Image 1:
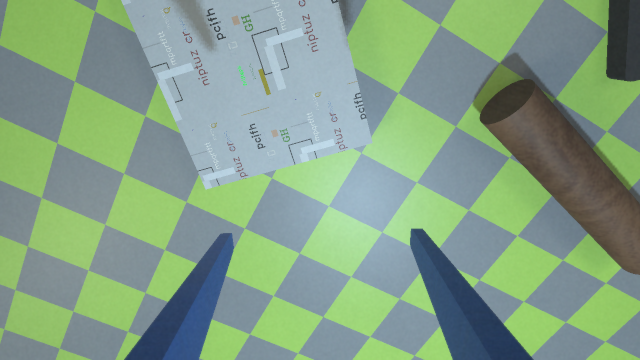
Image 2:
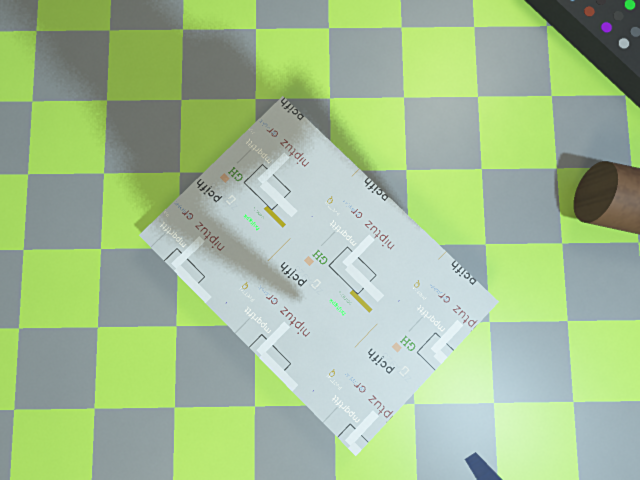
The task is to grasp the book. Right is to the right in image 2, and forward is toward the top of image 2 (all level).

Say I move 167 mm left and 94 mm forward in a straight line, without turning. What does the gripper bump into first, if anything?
Nothing
